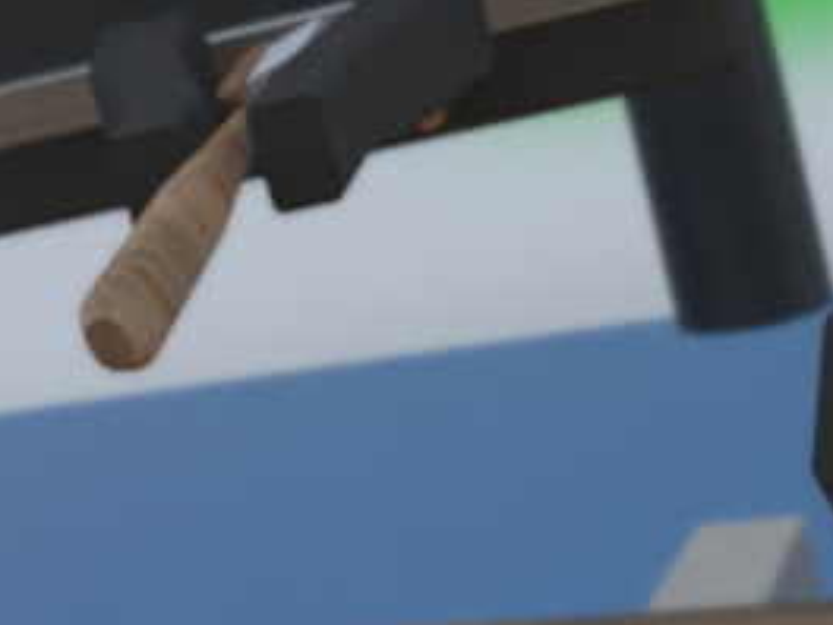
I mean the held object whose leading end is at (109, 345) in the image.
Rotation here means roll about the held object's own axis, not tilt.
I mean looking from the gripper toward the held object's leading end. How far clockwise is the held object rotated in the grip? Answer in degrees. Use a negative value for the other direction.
17.7
